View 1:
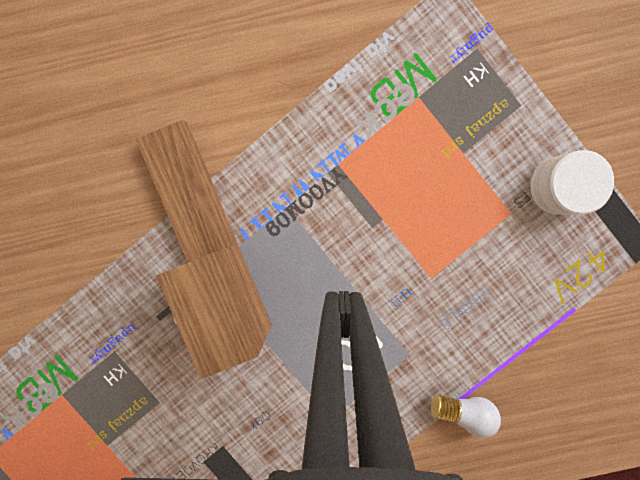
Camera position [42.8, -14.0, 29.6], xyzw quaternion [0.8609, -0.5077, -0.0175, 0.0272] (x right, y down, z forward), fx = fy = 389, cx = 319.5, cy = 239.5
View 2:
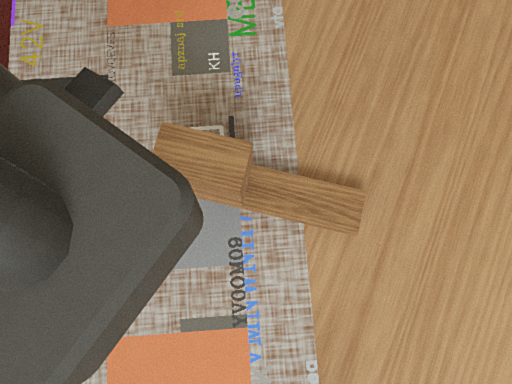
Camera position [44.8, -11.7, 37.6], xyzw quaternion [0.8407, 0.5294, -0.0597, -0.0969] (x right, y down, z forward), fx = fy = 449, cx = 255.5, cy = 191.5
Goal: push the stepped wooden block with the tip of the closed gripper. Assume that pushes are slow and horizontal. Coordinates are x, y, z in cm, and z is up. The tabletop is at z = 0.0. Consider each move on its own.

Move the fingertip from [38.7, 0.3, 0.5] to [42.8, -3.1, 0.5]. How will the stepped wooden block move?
It slides, and turns clockwise by about 20° (seen from above).

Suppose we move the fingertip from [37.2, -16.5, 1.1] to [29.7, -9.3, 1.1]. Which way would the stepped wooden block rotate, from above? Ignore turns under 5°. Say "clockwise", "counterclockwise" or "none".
clockwise

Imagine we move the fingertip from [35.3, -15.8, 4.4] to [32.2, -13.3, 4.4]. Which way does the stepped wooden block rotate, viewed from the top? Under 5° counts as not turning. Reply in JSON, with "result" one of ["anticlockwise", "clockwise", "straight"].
{"result": "clockwise"}

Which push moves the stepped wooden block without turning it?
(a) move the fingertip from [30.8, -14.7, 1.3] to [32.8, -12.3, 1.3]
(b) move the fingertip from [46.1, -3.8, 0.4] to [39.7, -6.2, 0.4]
(a)
